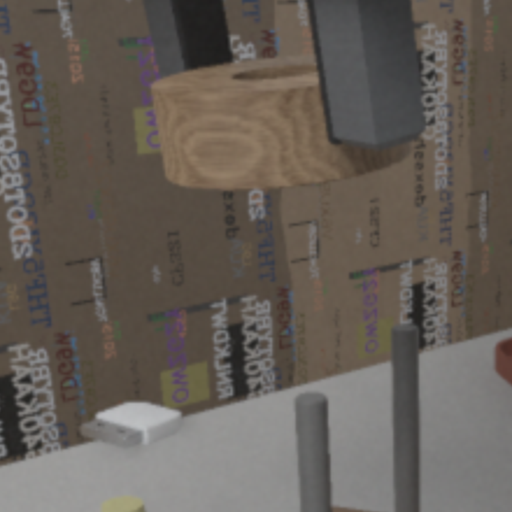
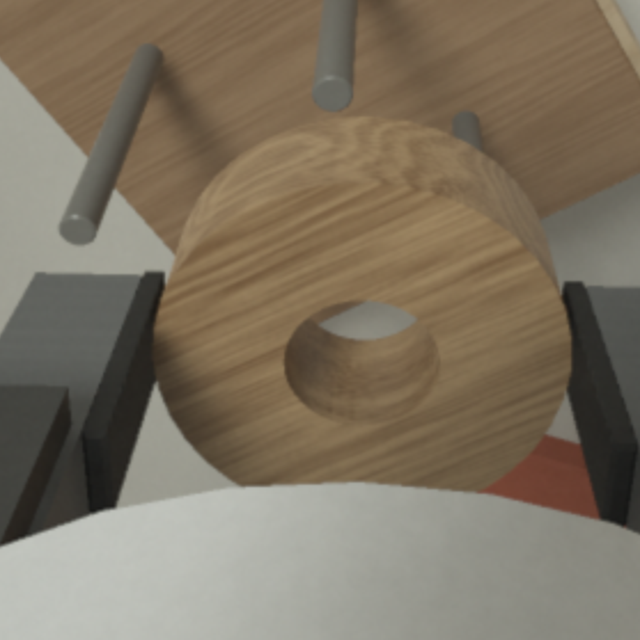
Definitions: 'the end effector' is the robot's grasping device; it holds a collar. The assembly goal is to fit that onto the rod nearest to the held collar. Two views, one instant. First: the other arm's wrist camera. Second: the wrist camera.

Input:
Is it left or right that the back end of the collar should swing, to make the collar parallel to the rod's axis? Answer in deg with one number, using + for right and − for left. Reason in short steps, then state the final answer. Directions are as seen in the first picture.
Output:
Leading end at (289, 161)
10 mm back along its center line: (282, 104)
If it were straight, that would be at (286, 103)
The difference has a component of 4.2 px left
At about 5.59 px/mm, that's 4.2 / 5.59 = 0.8 mm
Its back end leans asin(0.8 / 10) = 5° that way, so its leading end points right
=> 5

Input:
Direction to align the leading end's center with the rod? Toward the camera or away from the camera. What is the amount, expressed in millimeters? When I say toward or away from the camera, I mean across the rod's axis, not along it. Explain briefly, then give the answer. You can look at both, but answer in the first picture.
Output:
The first picture: leading end at (289, 161), rod at (310, 396)
The second picture: leading end at (364, 283), rod at (332, 95)
Let g be the gap along the axis, d the offset away from the first picture's camera, and s the offset to the right in the first picture
s ≈ -1.7 mm
In the first picture it looks 43.0 mm out along the axis: 0.95 g + 0.33 d = 43.0
In the second picture it looks 5.8 mm across the axis (right is positive): 0.89 d - 0.45 s = 5.8
Solving: g = 43.3 mm, d = 5.7 mm
=> toward, 5.7 mm

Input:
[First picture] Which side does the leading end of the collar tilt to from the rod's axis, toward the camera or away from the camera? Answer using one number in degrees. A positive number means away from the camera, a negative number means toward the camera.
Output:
3

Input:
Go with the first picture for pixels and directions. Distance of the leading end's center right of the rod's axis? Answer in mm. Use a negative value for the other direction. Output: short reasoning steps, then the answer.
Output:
Leading end at (289, 161), rod at (310, 396)
Gap along the axis ≈ 43.6 mm
Pushed straight on, it lands at (301, 387)
Its miss has a component of 8.8 px left
Scale that way ≈ 5.11 px/mm
Offset = 8.8 / 5.11 = 1.7 mm
=> -1.7
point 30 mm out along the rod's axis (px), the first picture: (303, 241)
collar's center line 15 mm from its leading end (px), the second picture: (362, 362)
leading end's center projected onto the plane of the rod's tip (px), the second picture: (368, 103)

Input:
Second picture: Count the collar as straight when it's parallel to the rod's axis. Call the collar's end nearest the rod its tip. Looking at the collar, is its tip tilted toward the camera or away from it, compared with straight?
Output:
away

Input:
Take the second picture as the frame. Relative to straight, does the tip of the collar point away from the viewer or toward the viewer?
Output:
away
